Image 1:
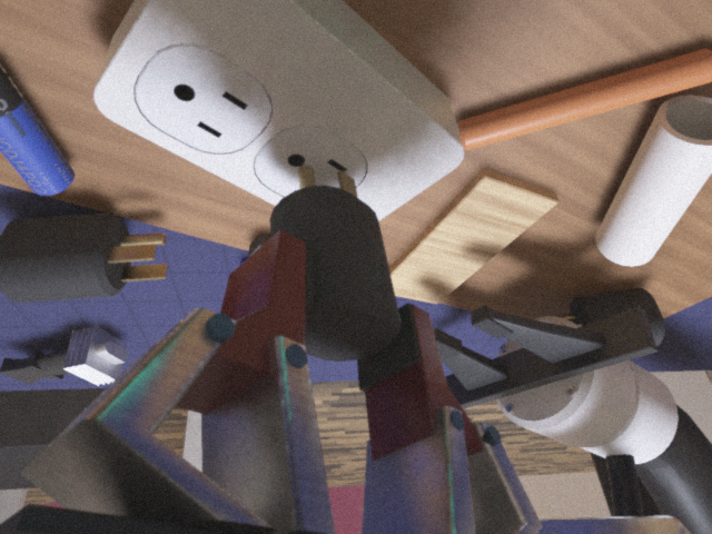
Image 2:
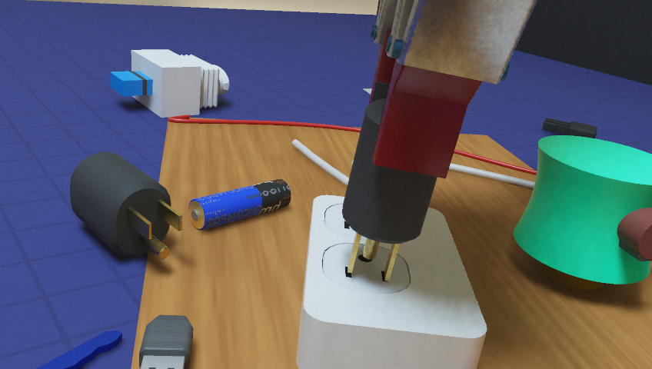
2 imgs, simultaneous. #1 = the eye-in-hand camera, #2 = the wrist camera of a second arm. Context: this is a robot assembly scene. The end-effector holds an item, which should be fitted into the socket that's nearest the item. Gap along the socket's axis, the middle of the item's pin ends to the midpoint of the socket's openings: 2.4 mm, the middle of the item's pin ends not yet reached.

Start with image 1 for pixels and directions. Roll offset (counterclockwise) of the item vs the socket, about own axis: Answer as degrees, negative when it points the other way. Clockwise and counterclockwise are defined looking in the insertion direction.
-3

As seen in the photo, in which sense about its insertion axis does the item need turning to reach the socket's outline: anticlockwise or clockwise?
anticlockwise

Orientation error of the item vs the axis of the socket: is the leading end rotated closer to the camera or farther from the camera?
farther

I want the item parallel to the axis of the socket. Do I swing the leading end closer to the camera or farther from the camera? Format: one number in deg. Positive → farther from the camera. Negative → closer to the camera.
-3

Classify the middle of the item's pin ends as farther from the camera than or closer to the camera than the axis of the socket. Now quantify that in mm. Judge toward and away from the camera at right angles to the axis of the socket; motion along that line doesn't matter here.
farther, 2 mm

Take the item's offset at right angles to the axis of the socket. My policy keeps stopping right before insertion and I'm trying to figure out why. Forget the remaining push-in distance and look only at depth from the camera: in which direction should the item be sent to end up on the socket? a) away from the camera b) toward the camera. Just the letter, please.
b

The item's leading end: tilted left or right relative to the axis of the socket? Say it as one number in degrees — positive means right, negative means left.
-3

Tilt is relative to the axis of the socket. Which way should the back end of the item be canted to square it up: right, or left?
It should be canted left.
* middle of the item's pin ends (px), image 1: (319, 179)
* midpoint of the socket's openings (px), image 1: (311, 169)
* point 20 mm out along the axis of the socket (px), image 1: (313, 219)
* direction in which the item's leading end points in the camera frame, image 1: [-0.13, -0.79, 0.60]
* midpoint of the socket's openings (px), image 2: (365, 266)
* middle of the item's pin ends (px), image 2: (368, 265)
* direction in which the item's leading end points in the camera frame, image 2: [-0.20, 0.90, 0.38]
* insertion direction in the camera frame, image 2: [-0.12, 0.92, 0.38]
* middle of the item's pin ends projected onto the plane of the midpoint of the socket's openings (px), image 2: (367, 271)
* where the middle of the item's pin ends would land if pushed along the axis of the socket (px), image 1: (319, 173)

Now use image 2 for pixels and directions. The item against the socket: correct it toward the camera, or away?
away

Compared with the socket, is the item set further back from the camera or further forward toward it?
Further forward
